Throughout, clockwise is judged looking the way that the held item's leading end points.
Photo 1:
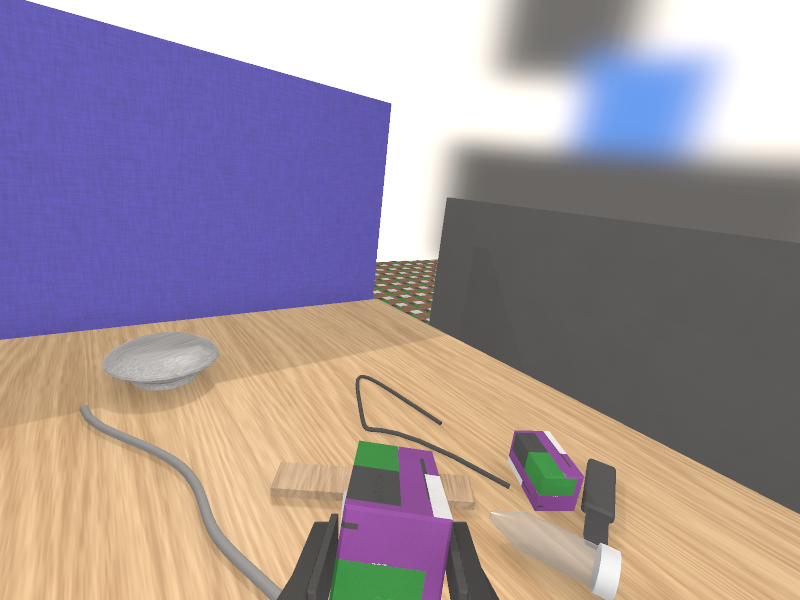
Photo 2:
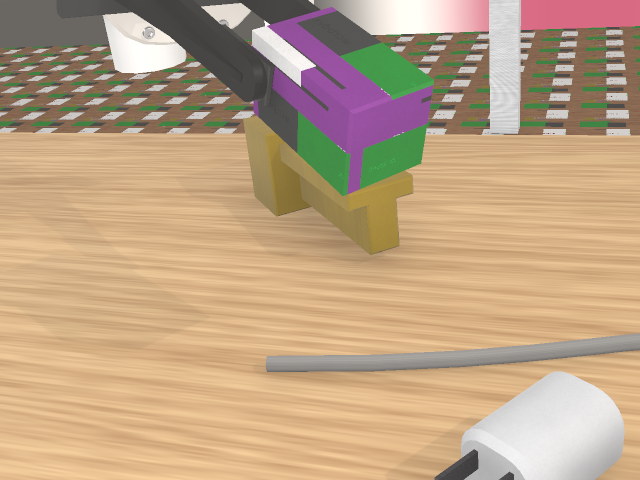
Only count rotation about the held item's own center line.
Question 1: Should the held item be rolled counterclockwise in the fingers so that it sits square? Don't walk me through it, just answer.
yes
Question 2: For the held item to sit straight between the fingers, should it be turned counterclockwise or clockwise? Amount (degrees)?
counterclockwise, 9°
